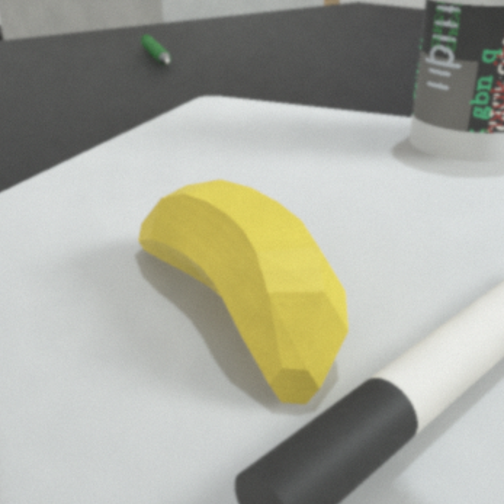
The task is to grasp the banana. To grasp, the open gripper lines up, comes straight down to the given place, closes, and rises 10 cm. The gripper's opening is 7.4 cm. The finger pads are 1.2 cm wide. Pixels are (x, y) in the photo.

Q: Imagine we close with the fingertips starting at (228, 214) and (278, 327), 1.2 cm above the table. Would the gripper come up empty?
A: Yes.
